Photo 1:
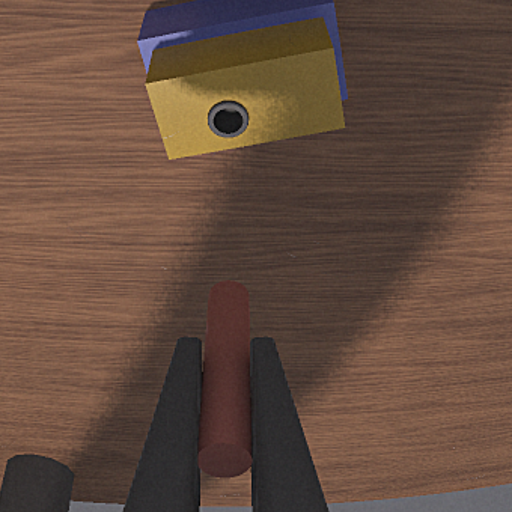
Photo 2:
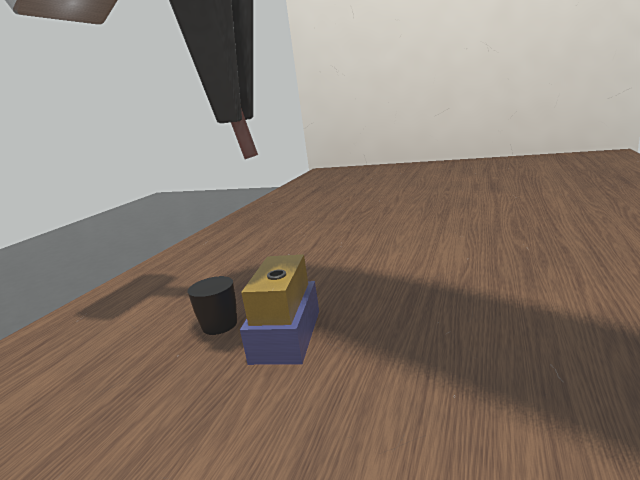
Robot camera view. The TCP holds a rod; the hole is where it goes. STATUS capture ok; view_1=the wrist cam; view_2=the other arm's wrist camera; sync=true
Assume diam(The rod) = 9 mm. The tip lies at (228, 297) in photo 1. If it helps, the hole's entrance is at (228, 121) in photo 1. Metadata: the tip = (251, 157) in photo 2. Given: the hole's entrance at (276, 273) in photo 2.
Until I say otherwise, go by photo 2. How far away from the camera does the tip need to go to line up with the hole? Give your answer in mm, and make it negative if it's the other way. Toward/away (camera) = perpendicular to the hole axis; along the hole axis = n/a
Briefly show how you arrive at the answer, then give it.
Photo 2: tip at (251, 157), hole at (276, 273)
Photo 1: tip at (228, 297), hole at (228, 121)
Let g be the gap along the axis, d the offset away from photo 2's camera, and s the offset to the right in photo 2
s ≈ -2.6 mm
In photo 2 it looks 73.6 mm out along the axis: 0.92 g + 0.39 d = 73.6
In photo 1 it looks 0.0 mm across the axis (right is positive): 0.86 d + 0.52 s = 0.0
Solving: g = 79.3 mm, d = 1.6 mm
Final answer: -1.6
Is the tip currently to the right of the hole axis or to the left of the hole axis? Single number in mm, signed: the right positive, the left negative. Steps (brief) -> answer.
Tip at (251, 157), hole at (276, 273)
Gap along the axis ≈ 79.3 mm
Pushed straight in, it lands at (272, 273)
Its miss has a component of 3.8 px to the left
Scale that way ≈ 1.47 px/mm
Offset = 3.8 / 1.47 = 2.6 mm
Final answer: -2.6
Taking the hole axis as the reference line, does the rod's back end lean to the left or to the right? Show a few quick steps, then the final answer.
Tip at (251, 157)
20 mm back along its center line: (239, 125)
If it were straight, that would be at (245, 124)
The difference has a component of 6.0 px to the left
At about 1.67 px/mm, that's 6.0 / 1.67 = 3.6 mm
Its back end leans asin(3.6 / 20) = 10° that way, so its tip points to the right
Final answer: left
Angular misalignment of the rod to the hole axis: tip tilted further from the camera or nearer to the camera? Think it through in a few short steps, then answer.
If it were straight, the rod would be seen about 83° from end-on
It's seen about 89° from end-on
Its back end leans 89 - 83 = 6° further from the camera, so its tip points nearer to the camera
Final answer: nearer
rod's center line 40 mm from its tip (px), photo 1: (225, 427)
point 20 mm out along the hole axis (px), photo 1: (228, 156)
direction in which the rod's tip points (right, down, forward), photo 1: [0.02, -0.34, 0.94]
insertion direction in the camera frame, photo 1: [0.00, -0.52, 0.85]
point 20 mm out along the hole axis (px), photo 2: (271, 246)
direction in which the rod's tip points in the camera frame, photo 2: [0.31, 0.91, 0.27]
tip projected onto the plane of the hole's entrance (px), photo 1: (227, 113)
